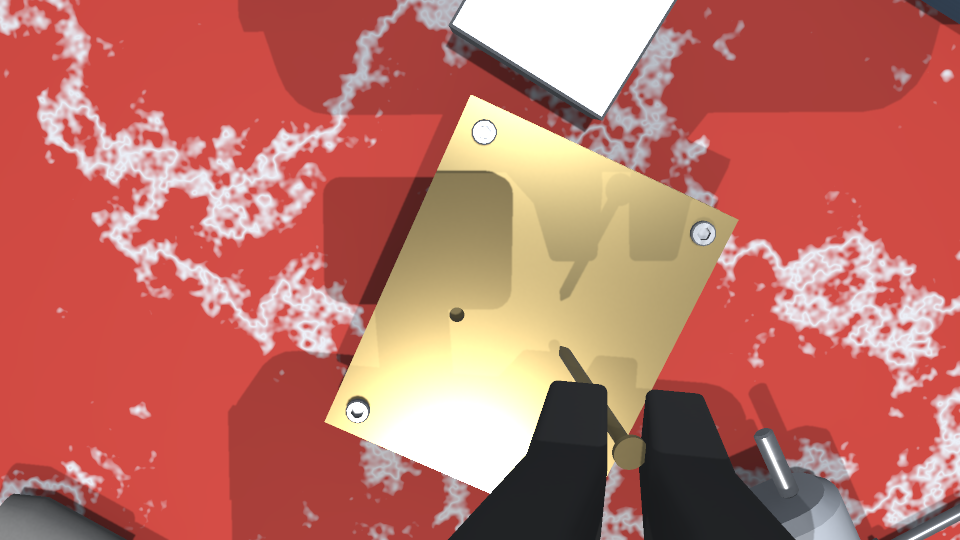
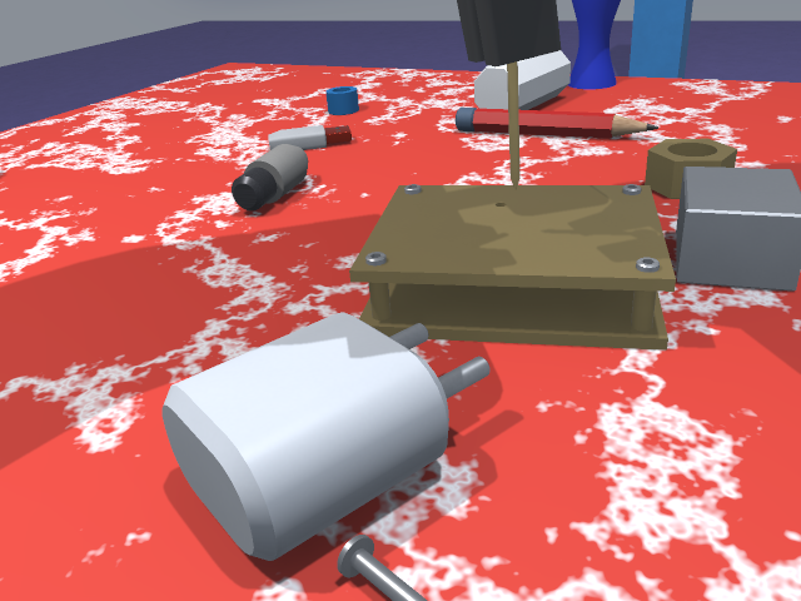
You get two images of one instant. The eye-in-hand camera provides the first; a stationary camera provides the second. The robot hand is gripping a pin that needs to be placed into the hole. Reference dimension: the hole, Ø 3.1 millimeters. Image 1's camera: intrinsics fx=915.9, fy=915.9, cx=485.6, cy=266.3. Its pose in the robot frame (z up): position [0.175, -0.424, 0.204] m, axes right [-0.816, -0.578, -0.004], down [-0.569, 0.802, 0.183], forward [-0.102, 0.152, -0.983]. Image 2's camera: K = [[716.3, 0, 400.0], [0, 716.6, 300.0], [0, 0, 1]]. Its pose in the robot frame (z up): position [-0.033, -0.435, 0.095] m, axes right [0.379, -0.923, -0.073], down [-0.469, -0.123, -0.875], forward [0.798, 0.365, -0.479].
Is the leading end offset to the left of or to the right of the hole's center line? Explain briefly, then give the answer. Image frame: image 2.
Leading end at (515, 190), hole at (500, 204)
Gap along the axis ≈ 11.9 mm
Pushed straight in, it lands at (515, 233)
Its miss has a component of 14.5 px right
Scale that way ≈ 3.7 px/mm
Offset = 14.5 / 3.7 = 3.9 mm
=> right

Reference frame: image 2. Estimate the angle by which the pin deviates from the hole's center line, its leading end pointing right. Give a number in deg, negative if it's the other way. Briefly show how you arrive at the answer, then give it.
Leading end at (515, 190)
30 mm back along its center line: (512, 75)
If it were straight, that would be at (516, 67)
The difference has a component of 3.7 px left
At about 4.41 px/mm, that's 3.7 / 4.41 = 0.8 mm
Its tail end leans asin(0.8 / 30) = 2° that way, so its leading end points right
=> +2

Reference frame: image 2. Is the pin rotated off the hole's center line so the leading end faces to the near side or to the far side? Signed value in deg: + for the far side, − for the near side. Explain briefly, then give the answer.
If it were straight, the pin would be seen about 70° from end-on
It's seen about 59° from end-on
Its tail end leans 70 - 59 = 11° to the near side, so its leading end points to the far side
=> +11

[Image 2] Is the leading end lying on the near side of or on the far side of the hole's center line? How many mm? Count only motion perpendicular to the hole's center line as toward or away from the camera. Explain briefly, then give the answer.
Image 2: leading end at (515, 190), hole at (500, 204)
Image 1: leading end at (560, 346), hole at (456, 314)
Let g be the gap along the axis, d the offset away from image 2's camera, and s the offset to the right in image 2
s ≈ 3.9 mm
In image 2 it looks 3.6 mm out along the axis: 0.93 g + 0.37 d = 3.6
In image 1 it looks 21.0 mm across the axis (right is positive): -0.98 d + 0.2 s = 21.0
Solving: g = 12.1 mm, d = -20.6 mm
=> near side, 20.6 mm
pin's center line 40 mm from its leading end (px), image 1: (620, 437)
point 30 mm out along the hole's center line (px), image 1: (450, 354)
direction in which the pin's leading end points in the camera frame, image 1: [-0.15, -0.27, 0.95]
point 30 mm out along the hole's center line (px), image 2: (500, 98)
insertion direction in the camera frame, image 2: [0.07, 0.87, 0.48]
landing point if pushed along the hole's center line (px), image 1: (556, 331)
